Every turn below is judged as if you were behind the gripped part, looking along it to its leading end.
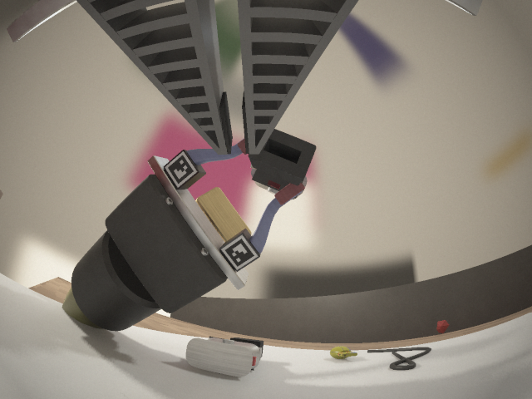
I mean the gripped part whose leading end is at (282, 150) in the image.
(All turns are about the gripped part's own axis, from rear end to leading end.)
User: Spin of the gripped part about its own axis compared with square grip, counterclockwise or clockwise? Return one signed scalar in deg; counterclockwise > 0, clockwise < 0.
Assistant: -31
